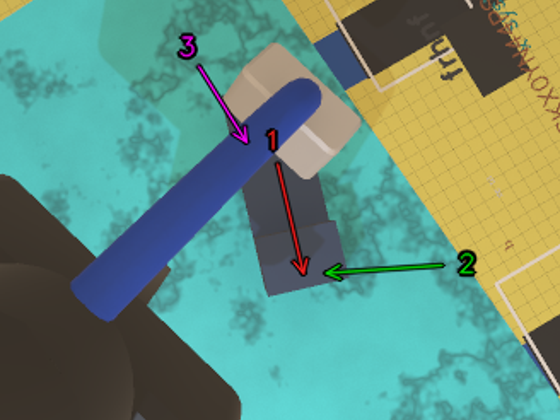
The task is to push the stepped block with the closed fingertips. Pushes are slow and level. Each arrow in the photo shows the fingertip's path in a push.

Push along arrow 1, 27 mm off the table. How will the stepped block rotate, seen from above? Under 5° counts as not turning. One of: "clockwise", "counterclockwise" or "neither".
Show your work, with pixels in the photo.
The push goes from (277, 163) to (303, 273).
In the photo, it goes mostly down.
The center of mass is at (286, 206).
The push's line passes through the center of mass.
Pushing down, through the center of mass, slides it with almost no turn.
Answer: neither
